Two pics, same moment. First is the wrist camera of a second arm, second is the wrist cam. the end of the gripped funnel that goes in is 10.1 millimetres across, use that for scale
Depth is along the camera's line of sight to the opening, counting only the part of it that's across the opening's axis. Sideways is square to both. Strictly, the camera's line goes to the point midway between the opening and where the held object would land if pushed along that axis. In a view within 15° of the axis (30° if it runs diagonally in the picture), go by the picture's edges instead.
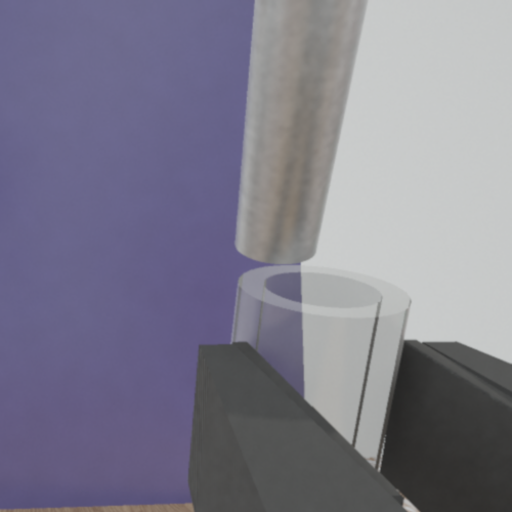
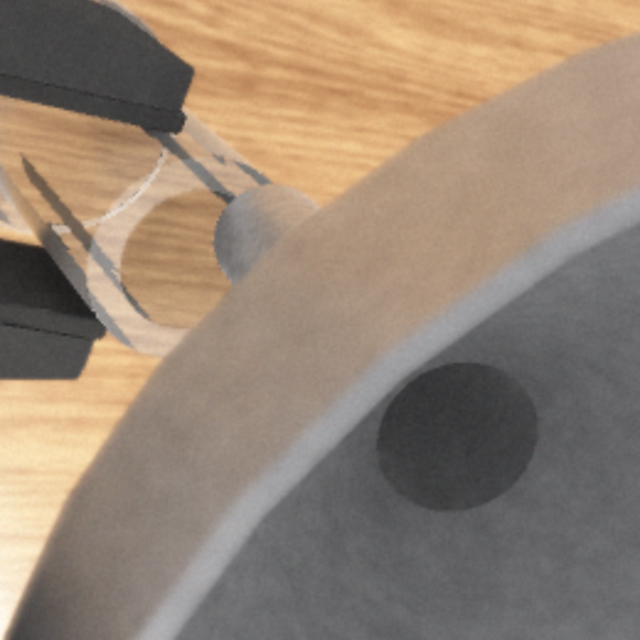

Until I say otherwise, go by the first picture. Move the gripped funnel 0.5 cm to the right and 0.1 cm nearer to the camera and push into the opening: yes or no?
No. Tilt the gripped funnel's rear end 11 degrees further from the camera, pivoting on its tip. Then make that move, and guide it straight in.
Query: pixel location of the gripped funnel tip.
(275,246)
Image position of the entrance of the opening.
(321,288)
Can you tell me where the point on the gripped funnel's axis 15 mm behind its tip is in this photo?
(295,105)
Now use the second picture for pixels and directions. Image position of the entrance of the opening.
(192,260)
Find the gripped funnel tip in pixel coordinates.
(268,237)
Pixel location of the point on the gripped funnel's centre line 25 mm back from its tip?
(378,353)
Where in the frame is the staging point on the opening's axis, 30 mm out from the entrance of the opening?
(373,453)
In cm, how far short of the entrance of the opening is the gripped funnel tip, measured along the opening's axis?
0.4 cm
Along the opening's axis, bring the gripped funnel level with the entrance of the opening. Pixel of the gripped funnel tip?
(249,219)
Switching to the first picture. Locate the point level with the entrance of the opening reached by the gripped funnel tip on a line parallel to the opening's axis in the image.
(270,279)
